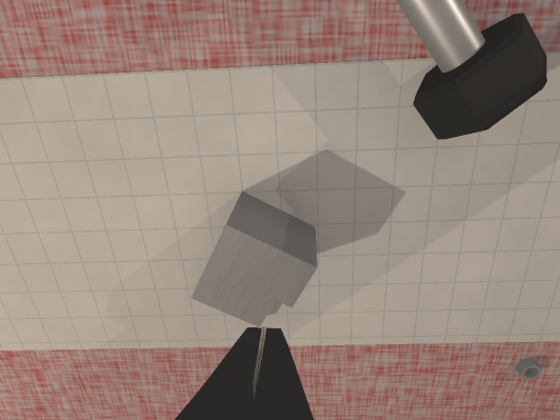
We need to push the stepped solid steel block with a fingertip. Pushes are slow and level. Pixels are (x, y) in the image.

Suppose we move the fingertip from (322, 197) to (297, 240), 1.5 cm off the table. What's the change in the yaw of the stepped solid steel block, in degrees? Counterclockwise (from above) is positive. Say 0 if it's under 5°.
-18
